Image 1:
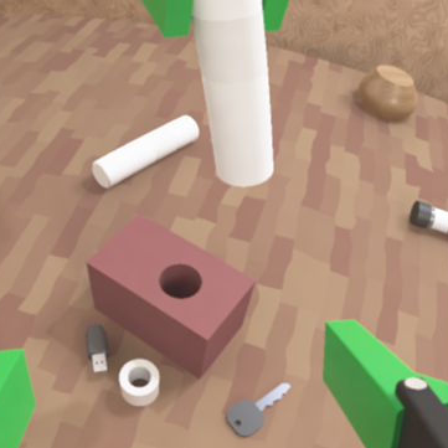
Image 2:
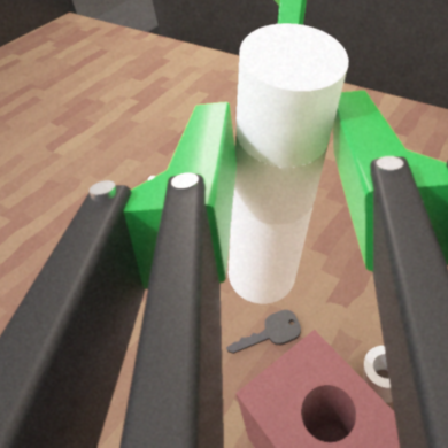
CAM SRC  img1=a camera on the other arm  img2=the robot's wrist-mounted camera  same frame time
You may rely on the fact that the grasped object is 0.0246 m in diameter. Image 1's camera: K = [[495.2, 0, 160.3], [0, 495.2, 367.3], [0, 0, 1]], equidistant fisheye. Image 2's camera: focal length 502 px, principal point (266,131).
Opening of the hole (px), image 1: (180,280)
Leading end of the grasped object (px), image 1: (244,170)
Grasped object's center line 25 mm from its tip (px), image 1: (240,123)
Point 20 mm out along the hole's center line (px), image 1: (182,259)
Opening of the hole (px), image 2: (328,412)
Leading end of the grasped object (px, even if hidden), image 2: (262,273)
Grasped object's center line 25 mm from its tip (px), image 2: (267,235)
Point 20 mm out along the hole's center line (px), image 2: (327,391)
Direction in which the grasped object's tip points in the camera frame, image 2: [-0.08, 0.70, 0.71]
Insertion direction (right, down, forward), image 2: [0.09, 0.79, 0.61]
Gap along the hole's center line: 9.11 cm
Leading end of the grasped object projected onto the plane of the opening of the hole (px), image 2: (280,390)
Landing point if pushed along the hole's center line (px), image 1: (221,288)

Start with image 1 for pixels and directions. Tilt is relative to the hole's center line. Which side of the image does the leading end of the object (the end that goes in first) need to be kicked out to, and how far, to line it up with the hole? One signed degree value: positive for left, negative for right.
12.2°

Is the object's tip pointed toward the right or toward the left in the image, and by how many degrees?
Toward the right, 12.2°

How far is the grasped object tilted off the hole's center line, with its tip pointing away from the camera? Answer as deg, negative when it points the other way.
-3.2

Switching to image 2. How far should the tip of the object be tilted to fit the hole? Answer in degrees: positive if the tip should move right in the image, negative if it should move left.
+9.5°

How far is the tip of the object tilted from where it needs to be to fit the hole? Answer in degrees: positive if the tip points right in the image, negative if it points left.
-9.5°

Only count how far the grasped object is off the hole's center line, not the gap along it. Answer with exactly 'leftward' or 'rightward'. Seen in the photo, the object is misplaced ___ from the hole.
leftward

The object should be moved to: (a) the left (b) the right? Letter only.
b
